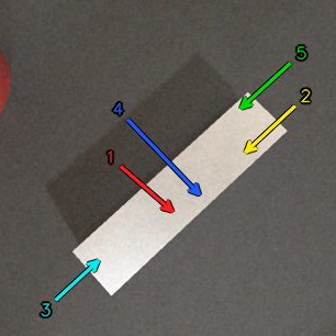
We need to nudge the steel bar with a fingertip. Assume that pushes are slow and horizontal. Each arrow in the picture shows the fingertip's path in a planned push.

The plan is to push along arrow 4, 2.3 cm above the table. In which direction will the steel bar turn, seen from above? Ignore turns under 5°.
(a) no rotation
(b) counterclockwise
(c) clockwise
c
